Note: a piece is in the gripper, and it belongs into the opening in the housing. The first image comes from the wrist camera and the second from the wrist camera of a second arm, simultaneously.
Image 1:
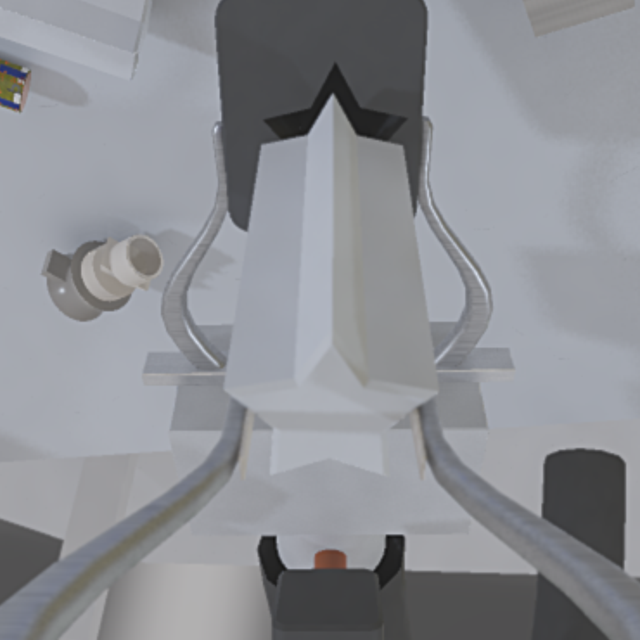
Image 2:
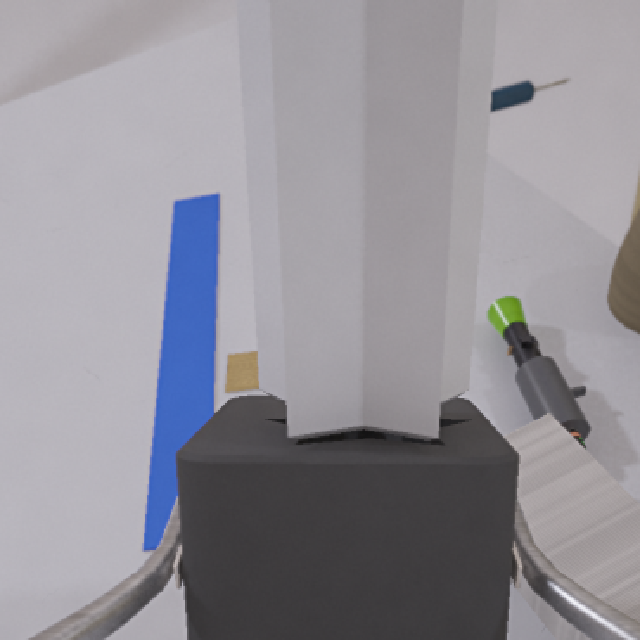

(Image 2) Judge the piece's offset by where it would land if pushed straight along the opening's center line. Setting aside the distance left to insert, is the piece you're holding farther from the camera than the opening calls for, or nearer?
Nearer
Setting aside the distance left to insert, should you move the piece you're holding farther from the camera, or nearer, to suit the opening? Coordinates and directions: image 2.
Farther
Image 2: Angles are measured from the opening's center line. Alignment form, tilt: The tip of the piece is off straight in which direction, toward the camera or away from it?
The tip is off straight by 11° away from the camera.
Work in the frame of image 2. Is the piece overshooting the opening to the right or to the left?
left
